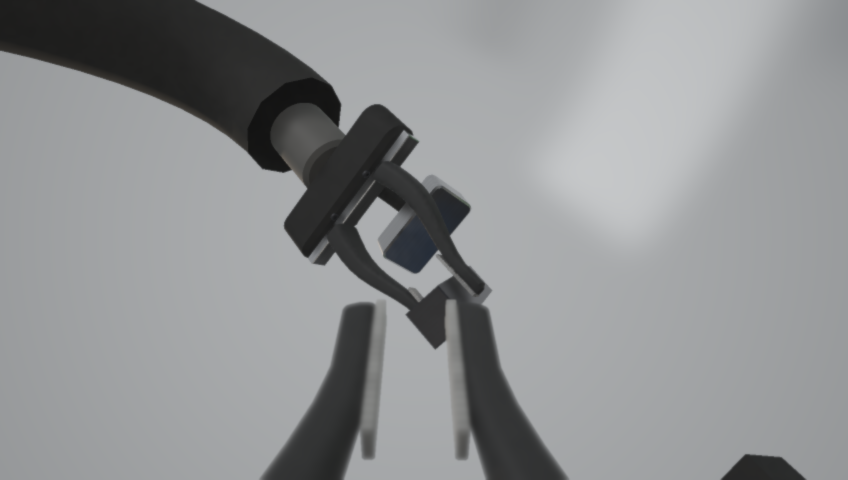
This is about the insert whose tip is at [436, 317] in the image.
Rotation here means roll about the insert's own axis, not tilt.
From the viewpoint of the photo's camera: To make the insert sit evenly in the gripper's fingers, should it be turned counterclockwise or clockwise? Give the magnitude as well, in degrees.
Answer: counterclockwise, 7.3°

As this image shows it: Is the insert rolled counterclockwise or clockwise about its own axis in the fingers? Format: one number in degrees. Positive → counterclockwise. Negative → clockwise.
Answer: -7.3

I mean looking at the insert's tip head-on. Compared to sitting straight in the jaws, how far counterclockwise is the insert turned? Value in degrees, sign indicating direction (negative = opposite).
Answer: -7.3

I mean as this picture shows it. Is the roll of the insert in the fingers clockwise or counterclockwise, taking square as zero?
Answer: clockwise
